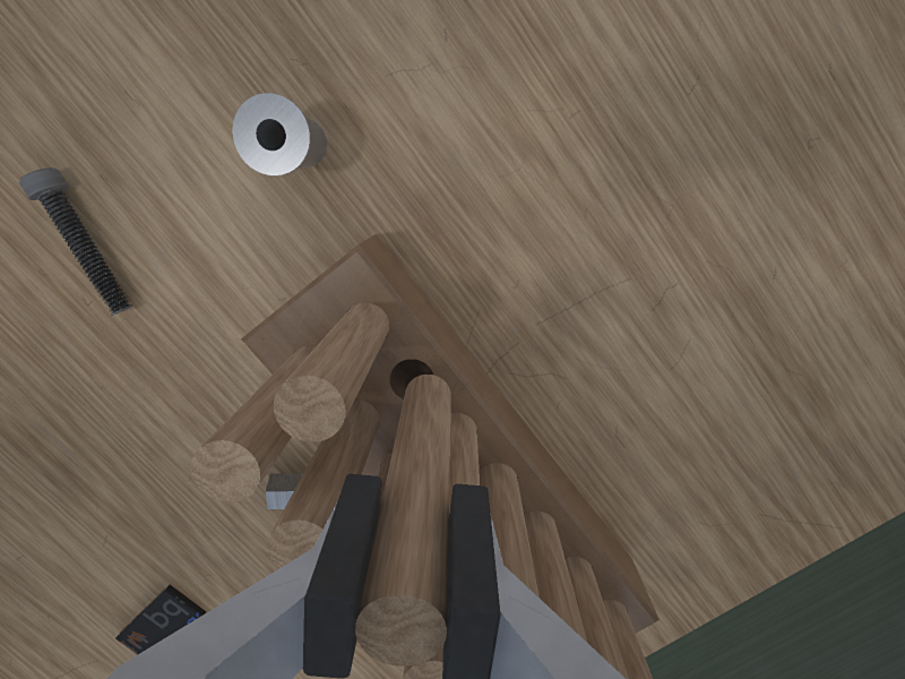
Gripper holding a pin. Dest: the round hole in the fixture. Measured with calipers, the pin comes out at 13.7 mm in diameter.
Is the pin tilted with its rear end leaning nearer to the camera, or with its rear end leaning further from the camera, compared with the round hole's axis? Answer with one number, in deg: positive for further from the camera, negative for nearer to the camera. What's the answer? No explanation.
2

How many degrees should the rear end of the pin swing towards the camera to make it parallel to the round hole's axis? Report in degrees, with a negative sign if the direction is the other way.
2

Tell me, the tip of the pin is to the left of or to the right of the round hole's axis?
right

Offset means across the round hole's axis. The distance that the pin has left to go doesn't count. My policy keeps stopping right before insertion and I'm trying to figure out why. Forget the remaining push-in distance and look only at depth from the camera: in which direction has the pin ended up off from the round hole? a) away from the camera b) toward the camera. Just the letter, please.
a
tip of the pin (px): (428, 395)
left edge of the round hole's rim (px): (390, 375)
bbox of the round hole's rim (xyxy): [389, 359, 434, 401]
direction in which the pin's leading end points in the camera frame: [0.00, -0.31, 0.95]
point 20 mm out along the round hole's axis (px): (405, 405)
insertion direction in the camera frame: [0.02, -0.28, 0.96]
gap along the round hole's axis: 0.72 cm
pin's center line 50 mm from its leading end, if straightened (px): (413, 484)
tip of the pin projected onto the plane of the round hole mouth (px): (429, 386)
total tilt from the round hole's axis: 2°
